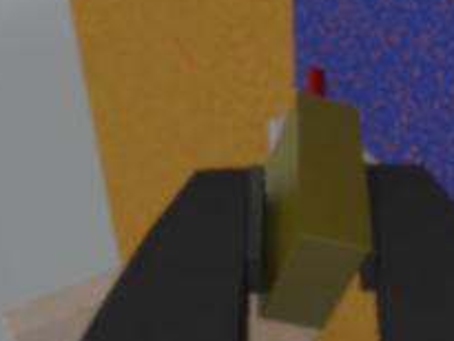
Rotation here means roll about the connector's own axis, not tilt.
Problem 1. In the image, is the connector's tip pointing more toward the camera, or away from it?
away

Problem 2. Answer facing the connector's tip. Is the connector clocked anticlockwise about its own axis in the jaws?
yes

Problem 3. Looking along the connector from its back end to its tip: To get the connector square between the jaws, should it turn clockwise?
no

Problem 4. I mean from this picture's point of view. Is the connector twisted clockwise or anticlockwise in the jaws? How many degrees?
19.9° clockwise

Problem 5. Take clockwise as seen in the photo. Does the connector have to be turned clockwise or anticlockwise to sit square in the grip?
anticlockwise
